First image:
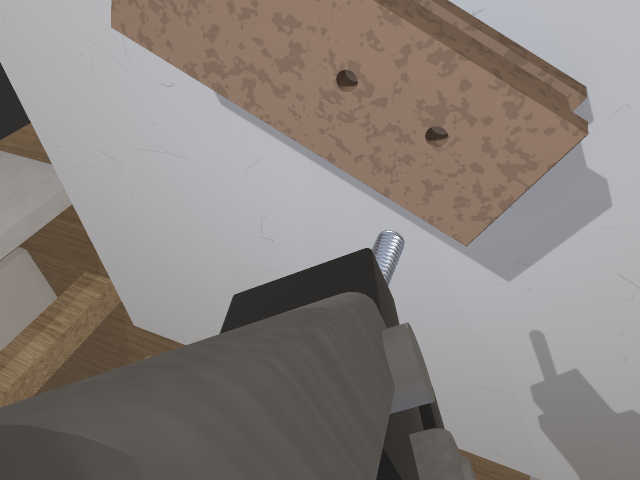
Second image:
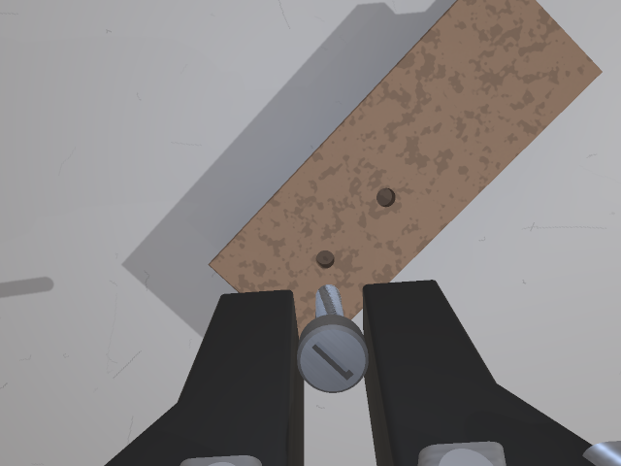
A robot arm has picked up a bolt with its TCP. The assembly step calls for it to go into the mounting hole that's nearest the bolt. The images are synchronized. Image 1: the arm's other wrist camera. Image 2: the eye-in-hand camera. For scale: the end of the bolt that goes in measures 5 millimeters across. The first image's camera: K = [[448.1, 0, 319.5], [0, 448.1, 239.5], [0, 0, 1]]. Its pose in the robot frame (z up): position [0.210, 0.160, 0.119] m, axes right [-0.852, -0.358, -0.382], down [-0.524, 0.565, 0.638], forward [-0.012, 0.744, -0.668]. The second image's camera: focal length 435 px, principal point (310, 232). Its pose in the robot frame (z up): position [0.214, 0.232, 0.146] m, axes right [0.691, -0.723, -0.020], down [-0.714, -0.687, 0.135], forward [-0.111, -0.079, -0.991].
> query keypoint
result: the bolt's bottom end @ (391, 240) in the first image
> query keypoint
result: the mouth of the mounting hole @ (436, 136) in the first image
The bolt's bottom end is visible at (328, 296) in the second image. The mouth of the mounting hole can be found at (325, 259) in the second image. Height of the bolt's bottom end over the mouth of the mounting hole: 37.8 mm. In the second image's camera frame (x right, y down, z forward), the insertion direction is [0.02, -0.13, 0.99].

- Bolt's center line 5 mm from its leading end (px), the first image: (383, 259)
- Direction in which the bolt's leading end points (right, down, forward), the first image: [0.38, -0.64, 0.67]
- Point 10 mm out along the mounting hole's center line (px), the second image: (325, 266)
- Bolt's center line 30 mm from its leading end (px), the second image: (332, 359)
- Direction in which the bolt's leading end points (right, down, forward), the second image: [0.02, -0.14, 0.99]
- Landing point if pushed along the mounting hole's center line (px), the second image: (325, 259)
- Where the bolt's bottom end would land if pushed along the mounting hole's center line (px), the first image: (436, 136)
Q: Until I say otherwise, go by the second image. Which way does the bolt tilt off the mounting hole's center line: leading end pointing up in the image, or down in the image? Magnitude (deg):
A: 0°
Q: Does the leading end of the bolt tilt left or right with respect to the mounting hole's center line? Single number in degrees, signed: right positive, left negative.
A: 0
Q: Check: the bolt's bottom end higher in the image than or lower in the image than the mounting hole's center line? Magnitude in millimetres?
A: Higher, 0.1 mm
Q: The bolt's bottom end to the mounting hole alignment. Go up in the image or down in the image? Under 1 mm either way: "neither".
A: neither
